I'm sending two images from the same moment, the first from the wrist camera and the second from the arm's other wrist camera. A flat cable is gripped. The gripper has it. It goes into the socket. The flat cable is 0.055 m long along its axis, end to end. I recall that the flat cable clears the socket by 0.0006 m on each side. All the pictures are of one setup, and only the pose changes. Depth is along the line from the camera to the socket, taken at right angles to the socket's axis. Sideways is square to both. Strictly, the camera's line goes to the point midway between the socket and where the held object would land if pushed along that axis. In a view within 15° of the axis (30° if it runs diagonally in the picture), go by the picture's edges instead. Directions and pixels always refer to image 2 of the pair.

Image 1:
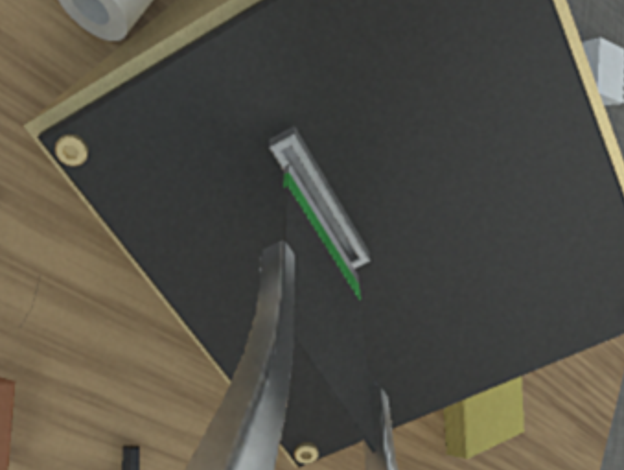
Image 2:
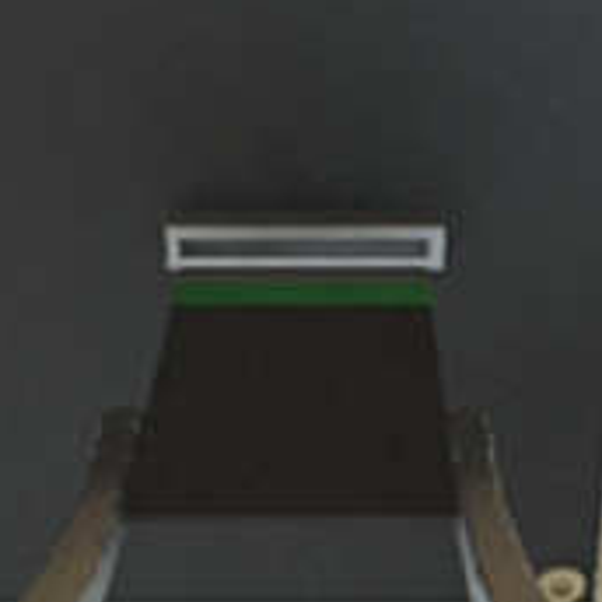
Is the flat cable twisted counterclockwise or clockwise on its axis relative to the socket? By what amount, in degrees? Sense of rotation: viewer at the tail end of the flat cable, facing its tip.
0°

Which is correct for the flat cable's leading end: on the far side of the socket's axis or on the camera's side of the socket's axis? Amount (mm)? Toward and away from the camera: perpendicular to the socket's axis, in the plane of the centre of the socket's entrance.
0.0 mm

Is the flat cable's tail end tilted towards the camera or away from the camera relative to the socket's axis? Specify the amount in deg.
0°

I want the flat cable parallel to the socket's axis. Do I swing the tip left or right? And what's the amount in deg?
0°

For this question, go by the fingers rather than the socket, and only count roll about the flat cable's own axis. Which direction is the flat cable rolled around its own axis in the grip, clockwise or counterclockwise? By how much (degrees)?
0°
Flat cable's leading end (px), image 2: x=303, y=270
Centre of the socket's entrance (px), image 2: x=304, y=248
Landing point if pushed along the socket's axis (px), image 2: x=304, y=248
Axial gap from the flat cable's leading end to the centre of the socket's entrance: 6.8 mm

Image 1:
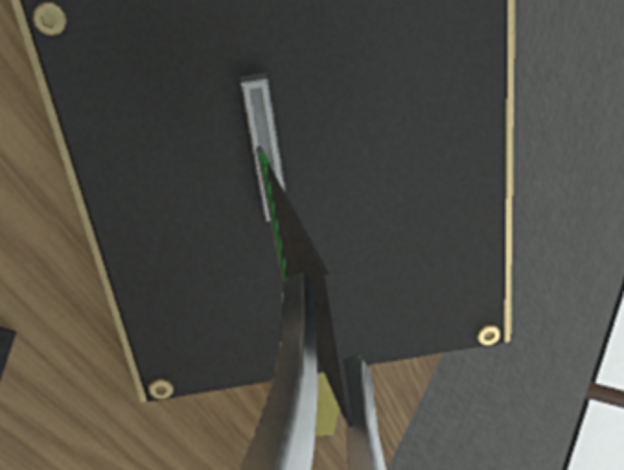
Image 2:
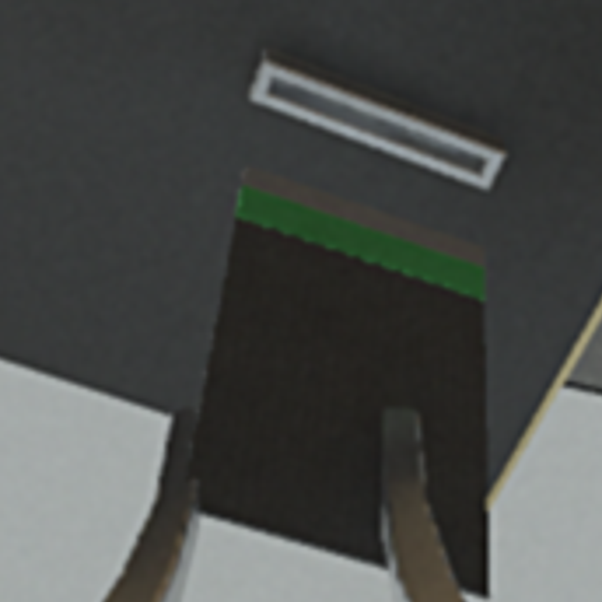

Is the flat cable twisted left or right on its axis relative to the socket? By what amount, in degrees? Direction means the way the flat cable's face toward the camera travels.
Left, 1°

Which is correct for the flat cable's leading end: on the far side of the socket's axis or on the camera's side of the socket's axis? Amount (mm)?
Camera's side, 1.5 mm

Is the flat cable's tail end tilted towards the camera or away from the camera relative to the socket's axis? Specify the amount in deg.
Away, 8°

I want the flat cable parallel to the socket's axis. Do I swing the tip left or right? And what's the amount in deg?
Left, 2°

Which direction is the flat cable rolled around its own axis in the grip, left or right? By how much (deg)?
Right, 20°
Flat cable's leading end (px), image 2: x=365, y=210
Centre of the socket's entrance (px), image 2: x=378, y=127
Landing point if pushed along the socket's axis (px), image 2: x=367, y=117
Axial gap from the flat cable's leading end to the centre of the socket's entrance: 27.5 mm

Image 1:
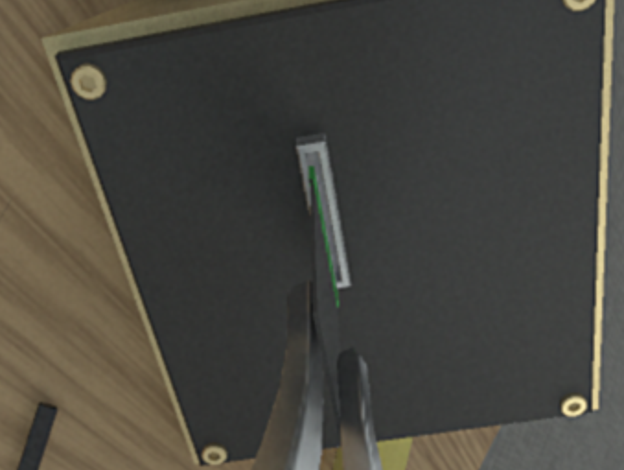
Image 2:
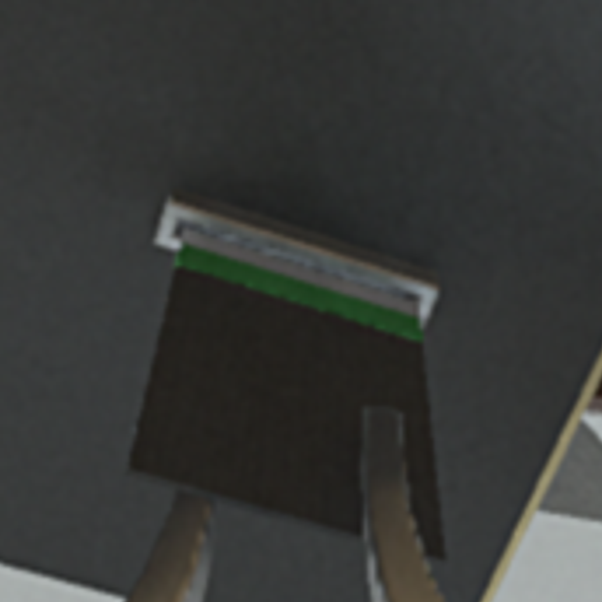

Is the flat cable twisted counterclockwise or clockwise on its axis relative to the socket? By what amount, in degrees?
0°

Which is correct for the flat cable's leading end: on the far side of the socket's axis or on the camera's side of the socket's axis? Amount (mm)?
Camera's side, 0.2 mm

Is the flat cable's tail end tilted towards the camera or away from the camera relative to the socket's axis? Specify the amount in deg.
0°

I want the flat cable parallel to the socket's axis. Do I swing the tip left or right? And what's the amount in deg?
0°

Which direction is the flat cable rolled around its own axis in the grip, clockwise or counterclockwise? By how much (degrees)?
Clockwise, 19°
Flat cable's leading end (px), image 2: x=302, y=270
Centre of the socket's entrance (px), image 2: x=298, y=267
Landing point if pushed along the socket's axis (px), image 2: x=302, y=265
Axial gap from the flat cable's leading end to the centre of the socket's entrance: 1.6 mm

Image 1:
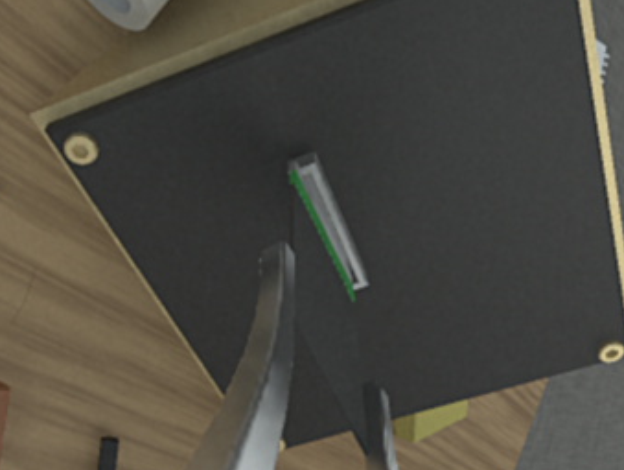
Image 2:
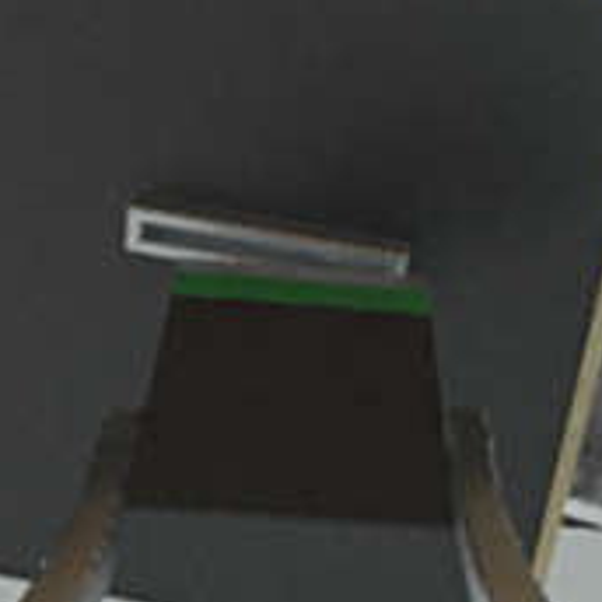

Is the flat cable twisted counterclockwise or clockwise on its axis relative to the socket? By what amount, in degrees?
Counterclockwise, 3°

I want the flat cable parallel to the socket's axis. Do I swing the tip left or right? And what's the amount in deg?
Right, 7°

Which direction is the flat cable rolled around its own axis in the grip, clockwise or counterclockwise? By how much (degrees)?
Clockwise, 5°
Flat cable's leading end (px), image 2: x=303, y=270
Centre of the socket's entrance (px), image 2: x=264, y=254
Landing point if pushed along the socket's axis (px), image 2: x=307, y=261
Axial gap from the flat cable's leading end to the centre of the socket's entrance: 3.1 mm
